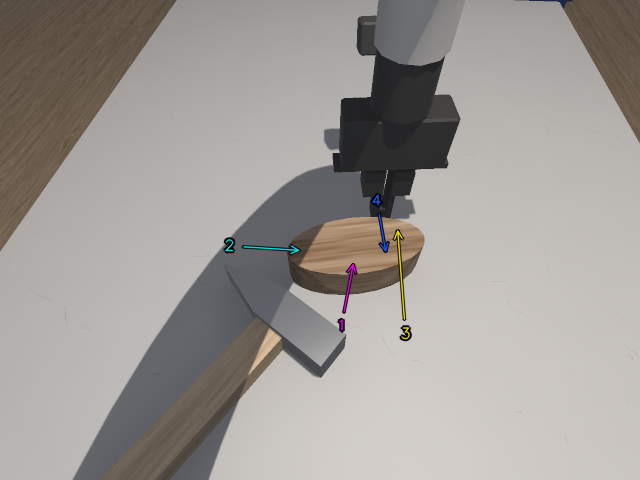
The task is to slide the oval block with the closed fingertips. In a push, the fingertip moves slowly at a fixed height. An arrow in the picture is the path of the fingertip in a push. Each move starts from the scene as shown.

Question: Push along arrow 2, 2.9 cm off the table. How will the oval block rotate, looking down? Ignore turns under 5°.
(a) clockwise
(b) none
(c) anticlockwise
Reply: b

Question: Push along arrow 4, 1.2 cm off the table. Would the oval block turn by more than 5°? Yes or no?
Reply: Yes
